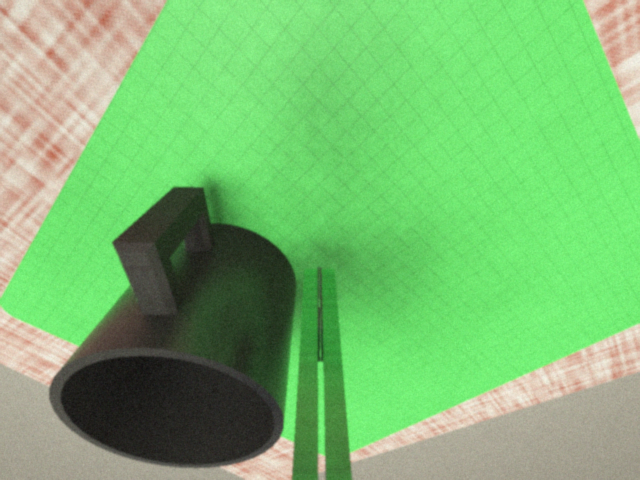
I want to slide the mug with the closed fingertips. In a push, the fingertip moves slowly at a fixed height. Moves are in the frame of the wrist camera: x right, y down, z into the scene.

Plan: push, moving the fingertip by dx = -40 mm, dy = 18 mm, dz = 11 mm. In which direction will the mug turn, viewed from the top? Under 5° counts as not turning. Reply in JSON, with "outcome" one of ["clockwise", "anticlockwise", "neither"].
{"outcome": "neither"}
